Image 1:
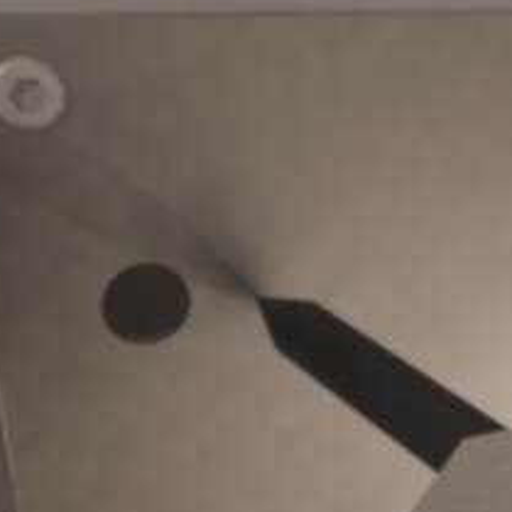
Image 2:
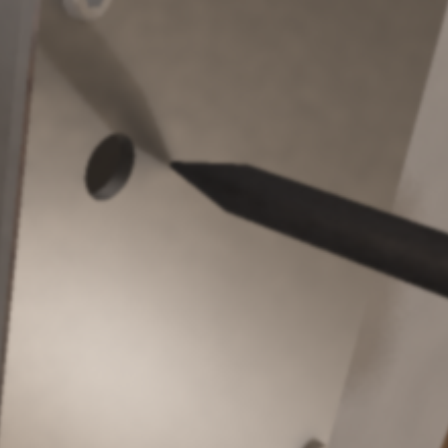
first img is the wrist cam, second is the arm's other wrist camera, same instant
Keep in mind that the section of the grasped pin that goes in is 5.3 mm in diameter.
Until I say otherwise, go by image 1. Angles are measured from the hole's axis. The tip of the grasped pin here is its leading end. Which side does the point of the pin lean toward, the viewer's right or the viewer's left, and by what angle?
The viewer's left, 5°
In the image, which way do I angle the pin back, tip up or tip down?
Tip down
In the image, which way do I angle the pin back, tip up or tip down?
Tip down
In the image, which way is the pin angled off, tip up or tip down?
Tip up
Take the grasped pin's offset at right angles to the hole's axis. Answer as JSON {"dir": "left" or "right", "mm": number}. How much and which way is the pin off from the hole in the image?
{"dir": "right", "mm": 10}
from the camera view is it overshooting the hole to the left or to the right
to the right
